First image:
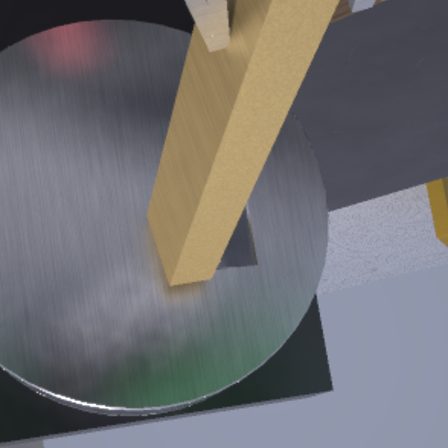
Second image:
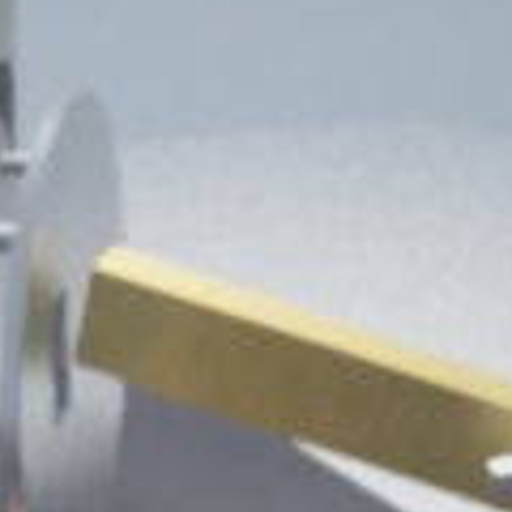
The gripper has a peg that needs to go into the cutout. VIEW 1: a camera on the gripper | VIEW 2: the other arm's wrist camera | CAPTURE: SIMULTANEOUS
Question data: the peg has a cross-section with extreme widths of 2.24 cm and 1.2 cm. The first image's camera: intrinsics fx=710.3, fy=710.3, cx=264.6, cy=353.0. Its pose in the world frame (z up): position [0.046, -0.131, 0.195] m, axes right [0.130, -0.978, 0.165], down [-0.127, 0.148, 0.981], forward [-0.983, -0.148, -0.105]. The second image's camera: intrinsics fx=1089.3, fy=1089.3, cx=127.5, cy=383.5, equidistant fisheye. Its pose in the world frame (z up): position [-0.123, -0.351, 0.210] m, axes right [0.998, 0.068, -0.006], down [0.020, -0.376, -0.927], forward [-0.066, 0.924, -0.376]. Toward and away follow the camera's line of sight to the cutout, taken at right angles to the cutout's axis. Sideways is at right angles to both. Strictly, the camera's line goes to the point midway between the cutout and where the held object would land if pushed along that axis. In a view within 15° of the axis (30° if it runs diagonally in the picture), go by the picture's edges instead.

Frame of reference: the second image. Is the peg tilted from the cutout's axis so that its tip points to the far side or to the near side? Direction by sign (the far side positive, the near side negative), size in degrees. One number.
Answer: 2
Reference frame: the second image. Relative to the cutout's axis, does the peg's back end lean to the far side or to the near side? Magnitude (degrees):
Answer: Near side, 2°
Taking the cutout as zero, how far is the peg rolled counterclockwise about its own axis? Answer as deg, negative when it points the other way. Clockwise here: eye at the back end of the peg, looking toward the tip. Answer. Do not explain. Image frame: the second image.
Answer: 6
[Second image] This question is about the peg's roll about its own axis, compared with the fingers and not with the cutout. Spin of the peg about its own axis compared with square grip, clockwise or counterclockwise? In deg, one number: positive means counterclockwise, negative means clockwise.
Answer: 4
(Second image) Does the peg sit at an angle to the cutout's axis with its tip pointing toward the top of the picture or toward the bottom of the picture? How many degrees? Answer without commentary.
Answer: Up, 16°
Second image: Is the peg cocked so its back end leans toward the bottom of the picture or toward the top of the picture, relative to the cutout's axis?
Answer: Down
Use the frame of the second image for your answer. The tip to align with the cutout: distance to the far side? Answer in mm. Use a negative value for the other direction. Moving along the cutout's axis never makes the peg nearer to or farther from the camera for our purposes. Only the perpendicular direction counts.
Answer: -11.1
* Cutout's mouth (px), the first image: [223, 223]
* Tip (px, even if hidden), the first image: [178, 248]
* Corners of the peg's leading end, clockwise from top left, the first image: [149, 218], [185, 214], [207, 278], [171, 284]
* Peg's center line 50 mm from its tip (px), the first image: [220, 126]
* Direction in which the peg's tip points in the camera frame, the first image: [-0.29, 0.39, 0.87]
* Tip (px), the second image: [90, 304]
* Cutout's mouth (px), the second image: [61, 360]
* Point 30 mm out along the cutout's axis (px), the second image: [215, 368]
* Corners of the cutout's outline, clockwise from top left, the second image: [67, 286], [70, 405], [54, 436], [50, 309]
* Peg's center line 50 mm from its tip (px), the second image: [325, 383]
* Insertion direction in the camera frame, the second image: [-0.99, -0.05, 0.15]
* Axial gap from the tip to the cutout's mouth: 3.3 mm
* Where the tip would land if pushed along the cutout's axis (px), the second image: [74, 303]
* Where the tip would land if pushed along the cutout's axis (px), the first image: [177, 251]
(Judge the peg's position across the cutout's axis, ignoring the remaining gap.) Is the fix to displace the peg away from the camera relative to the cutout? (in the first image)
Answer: Yes
